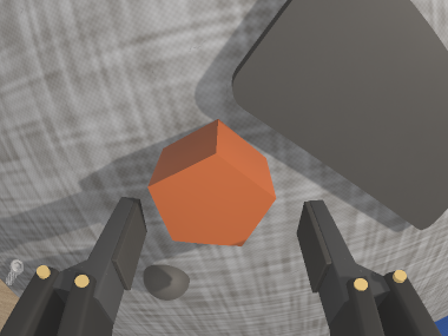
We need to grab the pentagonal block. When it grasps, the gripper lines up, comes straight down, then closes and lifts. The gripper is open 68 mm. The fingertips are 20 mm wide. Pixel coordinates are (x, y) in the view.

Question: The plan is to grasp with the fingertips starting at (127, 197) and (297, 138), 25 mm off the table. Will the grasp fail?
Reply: No.
